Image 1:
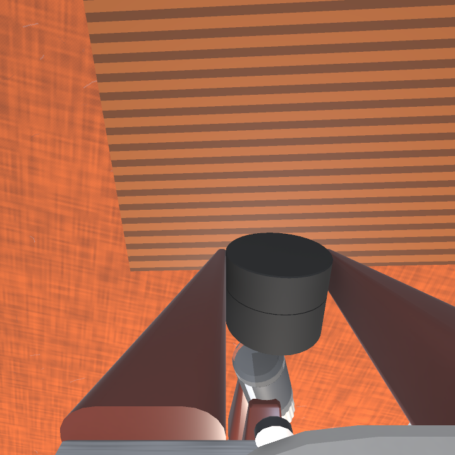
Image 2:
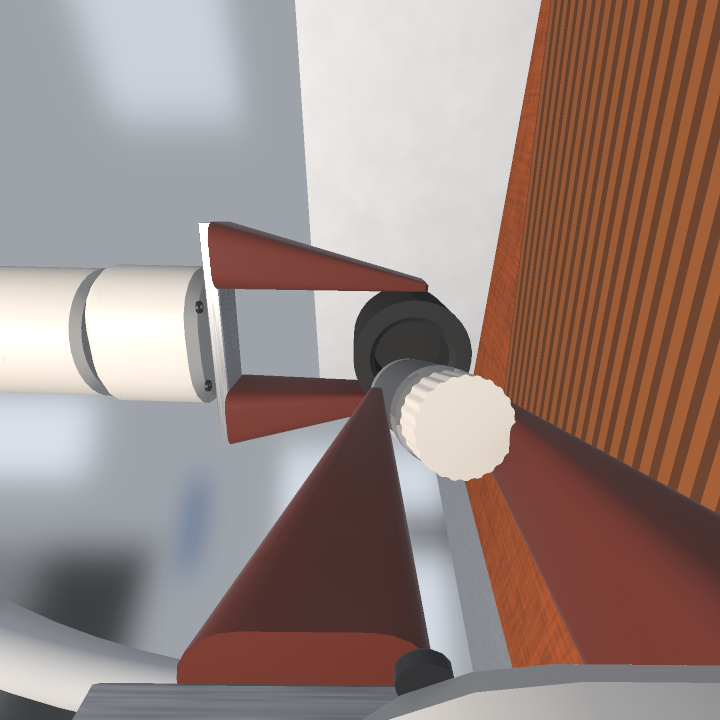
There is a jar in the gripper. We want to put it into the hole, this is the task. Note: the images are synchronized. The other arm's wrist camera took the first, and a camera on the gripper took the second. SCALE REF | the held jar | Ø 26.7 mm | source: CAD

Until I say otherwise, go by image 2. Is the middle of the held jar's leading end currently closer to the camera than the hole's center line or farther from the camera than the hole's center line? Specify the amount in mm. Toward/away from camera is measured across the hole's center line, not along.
5.4 mm farther
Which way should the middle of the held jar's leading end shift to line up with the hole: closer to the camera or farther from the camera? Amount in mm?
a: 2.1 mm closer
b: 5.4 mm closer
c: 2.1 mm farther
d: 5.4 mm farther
b
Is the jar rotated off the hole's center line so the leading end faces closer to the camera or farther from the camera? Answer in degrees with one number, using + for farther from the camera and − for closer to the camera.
11
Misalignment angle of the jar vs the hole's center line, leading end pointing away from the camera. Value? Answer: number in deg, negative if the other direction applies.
11
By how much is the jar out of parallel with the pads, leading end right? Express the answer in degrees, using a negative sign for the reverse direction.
-9
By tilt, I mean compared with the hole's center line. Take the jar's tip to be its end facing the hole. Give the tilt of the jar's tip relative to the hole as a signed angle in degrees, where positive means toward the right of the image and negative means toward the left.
-13°
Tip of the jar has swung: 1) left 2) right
1
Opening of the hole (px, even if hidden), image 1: [272, 318]
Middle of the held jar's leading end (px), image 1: [256, 354]
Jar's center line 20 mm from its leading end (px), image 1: [263, 376]
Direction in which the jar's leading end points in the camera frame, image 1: [-0.25, -0.84, -0.49]
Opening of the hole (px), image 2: [412, 359]
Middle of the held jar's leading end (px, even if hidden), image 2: [405, 395]
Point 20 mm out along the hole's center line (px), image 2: [420, 377]
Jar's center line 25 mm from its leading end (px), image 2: [428, 408]
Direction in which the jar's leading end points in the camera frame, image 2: [-0.16, -0.09, 0.98]
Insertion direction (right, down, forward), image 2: [0.00, -0.34, 0.94]
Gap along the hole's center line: 18.4 mm
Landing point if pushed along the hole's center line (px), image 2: [400, 377]
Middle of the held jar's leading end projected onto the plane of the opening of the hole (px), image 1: [258, 324]
